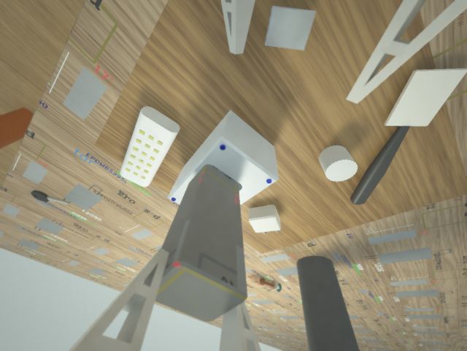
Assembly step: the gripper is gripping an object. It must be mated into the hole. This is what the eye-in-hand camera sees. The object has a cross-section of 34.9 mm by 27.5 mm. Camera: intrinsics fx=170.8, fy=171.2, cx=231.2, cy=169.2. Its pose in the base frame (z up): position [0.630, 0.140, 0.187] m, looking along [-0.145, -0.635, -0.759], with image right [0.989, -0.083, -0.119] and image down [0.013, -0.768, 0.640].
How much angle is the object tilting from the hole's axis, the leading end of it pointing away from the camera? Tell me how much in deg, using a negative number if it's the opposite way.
+15
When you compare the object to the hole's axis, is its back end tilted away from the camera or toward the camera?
Toward
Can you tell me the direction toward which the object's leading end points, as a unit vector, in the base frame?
[-0.14, -0.23, -0.96]
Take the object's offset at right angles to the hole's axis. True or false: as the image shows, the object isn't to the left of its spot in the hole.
False
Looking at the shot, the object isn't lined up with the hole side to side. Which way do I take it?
Right
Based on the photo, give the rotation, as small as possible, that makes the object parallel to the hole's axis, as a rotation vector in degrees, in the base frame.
[13, -8, 0]
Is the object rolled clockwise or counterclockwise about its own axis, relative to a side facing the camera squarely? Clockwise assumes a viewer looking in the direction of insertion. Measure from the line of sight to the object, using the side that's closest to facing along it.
Clockwise
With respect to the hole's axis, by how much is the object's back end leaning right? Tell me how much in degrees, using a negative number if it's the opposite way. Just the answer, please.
+3
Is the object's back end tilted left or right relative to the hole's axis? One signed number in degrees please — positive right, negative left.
+3
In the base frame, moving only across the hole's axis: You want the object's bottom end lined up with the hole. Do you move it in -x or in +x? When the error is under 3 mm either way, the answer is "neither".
neither
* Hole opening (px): [216, 184]
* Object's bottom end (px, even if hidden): [213, 186]
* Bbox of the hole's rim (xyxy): [189, 162, 244, 202]
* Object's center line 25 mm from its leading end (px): [210, 205]
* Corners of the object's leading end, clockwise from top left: [207, 163], [239, 187], [219, 206], [188, 184]
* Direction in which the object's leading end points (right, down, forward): [-0.01, -0.45, 0.90]
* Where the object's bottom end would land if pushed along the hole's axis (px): [215, 181]
